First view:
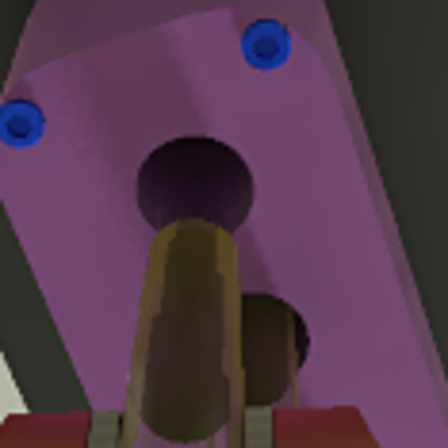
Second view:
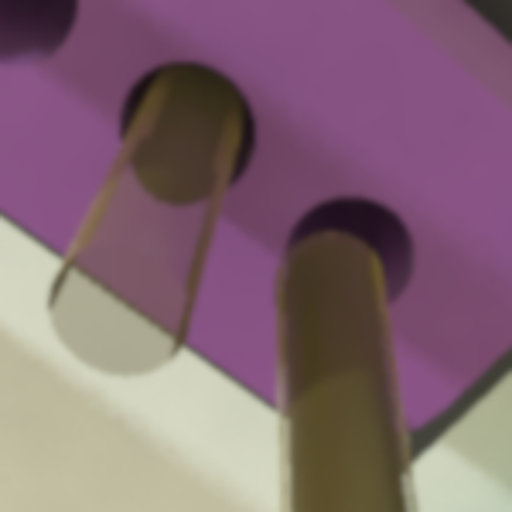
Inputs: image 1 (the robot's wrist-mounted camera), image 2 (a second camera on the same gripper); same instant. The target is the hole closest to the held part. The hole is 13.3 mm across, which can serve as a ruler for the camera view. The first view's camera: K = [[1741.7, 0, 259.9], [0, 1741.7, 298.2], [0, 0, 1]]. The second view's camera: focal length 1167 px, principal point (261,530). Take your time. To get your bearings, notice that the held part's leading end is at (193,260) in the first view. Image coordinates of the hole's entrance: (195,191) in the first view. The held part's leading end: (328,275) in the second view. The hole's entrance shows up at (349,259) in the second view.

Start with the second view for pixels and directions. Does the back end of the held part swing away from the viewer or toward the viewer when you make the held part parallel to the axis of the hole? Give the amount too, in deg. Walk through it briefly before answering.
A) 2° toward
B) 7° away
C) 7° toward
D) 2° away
If it were straight, the held part would be seen about 25° from end-on
It's seen about 32° from end-on
Its back end leans 32 - 25 = 7° away from the viewer, so its tip points toward the viewer
Answer: C
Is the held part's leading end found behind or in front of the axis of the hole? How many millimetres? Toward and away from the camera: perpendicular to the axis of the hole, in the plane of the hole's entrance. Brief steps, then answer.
The second view: tip at (328,275), hole at (349,259)
The first view: tip at (193,260), hole at (195,191)
Let g be the gap along the axis, d the offset away from the second view's camera, and s the offset to the right in the second view
s ≈ -2.0 mm
In the second view it looks 1.5 mm out along the axis: 0.4 g + 0.91 d + 0.02 s = 1.5
In the first view it looks 7.4 mm out along the axis: 0.4 g - 0.79 d - 0.47 s = 7.4
Solving: g = 10.4 mm, d = -2.9 mm
Answer: 2.9 mm in front
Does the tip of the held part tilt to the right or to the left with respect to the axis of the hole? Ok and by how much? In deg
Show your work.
Tip at (328,275)
30 mm back along its center line: (347,491)
If it were straight, that would be at (317,451)
The difference has a component of 32.1 px to the right
At about 13.6 px/mm, that's 32.1 / 13.6 = 2.4 mm
Its back end leans asin(2.4 / 30) = 5° that way, so its tip points to the left
Answer: 5° left
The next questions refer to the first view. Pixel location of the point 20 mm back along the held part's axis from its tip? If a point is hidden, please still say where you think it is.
(189,322)
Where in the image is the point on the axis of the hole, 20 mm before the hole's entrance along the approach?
(191,270)
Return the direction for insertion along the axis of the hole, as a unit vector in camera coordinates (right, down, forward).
[-0.01, -0.45, 0.89]
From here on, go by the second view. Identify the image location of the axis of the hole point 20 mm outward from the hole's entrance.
(346,353)
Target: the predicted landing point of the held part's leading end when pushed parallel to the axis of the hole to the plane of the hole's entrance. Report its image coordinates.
(331,231)
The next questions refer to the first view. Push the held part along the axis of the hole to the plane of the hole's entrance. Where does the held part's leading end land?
(195,220)
